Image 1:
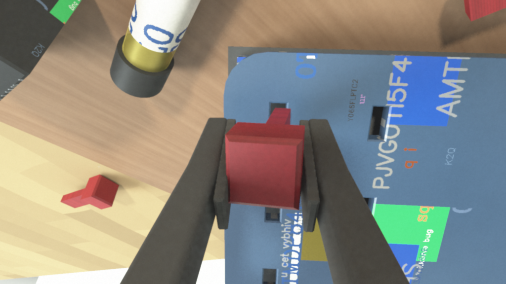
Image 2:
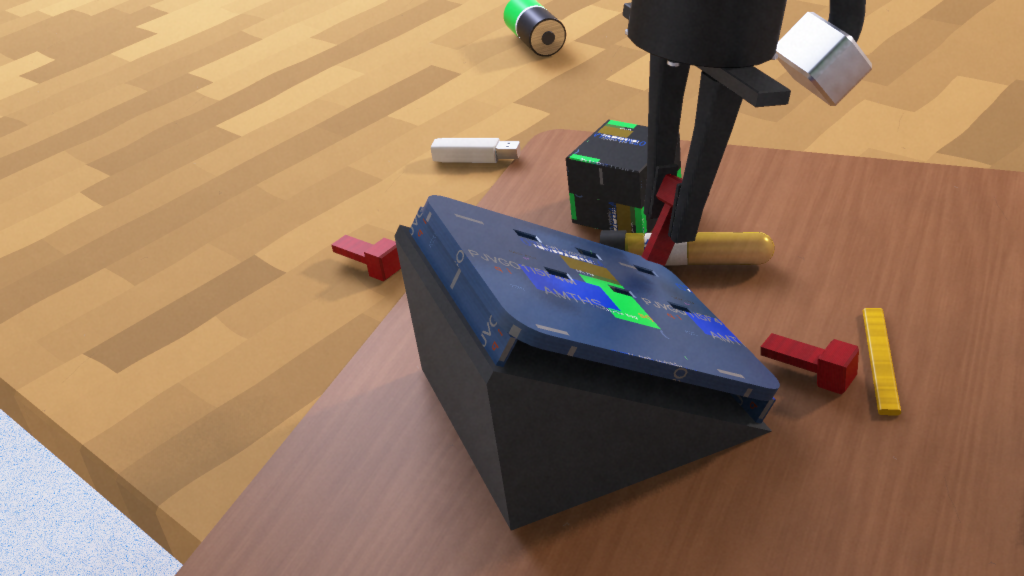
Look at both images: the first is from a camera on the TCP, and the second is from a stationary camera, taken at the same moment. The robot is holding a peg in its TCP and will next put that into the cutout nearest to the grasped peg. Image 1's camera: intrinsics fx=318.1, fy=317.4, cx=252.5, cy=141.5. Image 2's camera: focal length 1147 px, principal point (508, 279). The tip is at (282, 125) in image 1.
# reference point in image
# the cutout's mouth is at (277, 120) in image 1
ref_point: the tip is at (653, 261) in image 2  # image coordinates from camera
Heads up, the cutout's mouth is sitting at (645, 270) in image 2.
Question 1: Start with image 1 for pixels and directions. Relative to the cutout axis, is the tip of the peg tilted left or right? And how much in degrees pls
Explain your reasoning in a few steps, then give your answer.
Tip at (282, 125)
30 mm back along its center line: (267, 162)
If it were straight, that would be at (288, 164)
The difference has a component of 21.1 px left
At about 4.9 px/mm, that's 21.1 / 4.9 = 4.3 mm
Its back end leans asin(4.3 / 30) = 8° that way, so its tip points right
=> 8 degrees right
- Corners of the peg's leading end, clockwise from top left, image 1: (275, 107), (290, 108), (289, 142), (274, 141)
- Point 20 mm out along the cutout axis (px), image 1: (280, 140)
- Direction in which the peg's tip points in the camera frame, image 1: [0.19, -0.30, 0.93]
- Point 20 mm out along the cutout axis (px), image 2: (668, 230)
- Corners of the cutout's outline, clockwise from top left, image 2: (633, 265), (652, 270), (657, 276), (639, 270)
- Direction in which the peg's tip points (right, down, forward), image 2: [-0.38, 0.90, 0.20]
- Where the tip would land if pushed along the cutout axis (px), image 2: (647, 271)
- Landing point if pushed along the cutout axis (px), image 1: (281, 120)
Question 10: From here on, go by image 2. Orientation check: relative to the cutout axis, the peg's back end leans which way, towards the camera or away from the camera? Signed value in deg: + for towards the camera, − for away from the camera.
-7
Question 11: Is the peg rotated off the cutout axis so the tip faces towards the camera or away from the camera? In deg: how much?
7 degrees towards
